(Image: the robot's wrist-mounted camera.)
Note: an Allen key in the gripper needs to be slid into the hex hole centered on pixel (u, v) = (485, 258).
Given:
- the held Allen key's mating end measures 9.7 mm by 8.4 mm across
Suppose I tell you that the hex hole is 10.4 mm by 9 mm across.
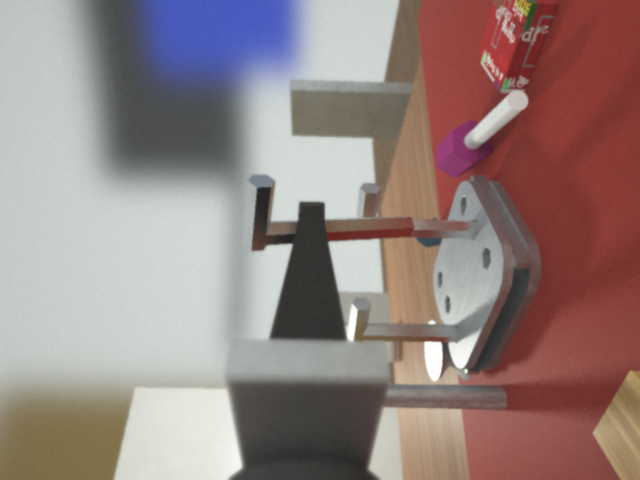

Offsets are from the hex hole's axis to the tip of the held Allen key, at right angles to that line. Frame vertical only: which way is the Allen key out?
Toward the top
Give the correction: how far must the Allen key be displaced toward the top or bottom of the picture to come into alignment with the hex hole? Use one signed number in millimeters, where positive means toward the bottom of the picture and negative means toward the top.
+13.1 mm
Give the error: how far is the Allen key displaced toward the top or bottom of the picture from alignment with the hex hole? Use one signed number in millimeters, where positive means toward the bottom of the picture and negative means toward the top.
-13.1 mm
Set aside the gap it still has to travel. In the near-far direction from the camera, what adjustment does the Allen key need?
Move it farther from the camera.
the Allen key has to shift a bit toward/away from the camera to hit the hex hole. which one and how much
away, 13.3 mm
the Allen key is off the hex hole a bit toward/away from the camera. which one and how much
toward, 13.3 mm
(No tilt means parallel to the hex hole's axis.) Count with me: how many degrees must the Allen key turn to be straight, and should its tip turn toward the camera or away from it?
18 degrees, toward the camera.
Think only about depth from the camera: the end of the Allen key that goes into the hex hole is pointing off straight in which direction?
Away from the camera
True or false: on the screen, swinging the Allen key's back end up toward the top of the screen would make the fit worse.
False
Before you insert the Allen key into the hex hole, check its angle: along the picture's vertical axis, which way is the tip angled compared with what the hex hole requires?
Up
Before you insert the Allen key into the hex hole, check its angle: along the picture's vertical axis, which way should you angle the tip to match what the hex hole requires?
Down
